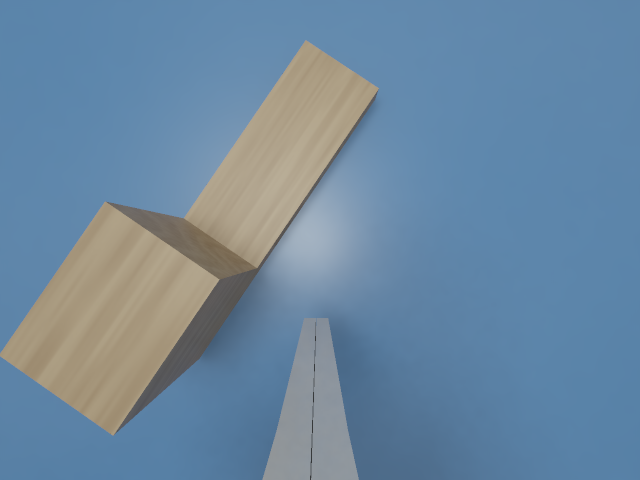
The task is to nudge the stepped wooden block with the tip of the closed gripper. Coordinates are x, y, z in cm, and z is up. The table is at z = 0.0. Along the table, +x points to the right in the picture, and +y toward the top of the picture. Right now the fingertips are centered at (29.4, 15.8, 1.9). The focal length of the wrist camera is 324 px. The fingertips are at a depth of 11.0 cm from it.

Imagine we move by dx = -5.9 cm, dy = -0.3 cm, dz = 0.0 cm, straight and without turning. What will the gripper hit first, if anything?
The stepped wooden block

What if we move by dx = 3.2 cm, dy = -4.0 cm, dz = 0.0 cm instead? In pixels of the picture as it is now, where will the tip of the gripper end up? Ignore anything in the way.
(410, 457)

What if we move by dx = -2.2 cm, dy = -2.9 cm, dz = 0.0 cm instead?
(252, 422)

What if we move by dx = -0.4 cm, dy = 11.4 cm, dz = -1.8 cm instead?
(307, 40)
